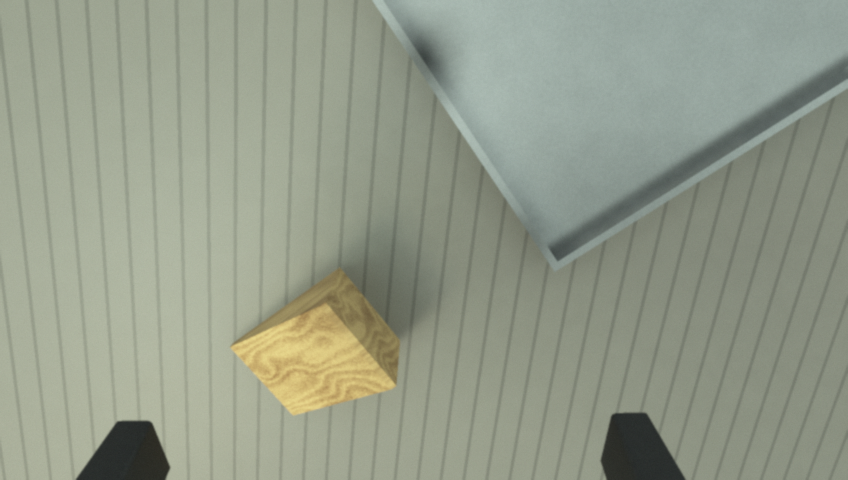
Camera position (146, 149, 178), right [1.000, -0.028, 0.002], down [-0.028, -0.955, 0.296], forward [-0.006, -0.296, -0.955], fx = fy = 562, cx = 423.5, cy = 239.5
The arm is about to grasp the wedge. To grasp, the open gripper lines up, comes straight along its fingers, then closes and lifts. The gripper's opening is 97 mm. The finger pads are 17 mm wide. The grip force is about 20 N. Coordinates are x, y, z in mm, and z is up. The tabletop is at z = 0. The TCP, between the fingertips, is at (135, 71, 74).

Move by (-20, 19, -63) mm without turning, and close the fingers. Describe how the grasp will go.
A finger catches its edge, and pushes it aside.

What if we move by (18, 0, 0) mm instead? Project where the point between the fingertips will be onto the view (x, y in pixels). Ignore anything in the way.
(464, 440)
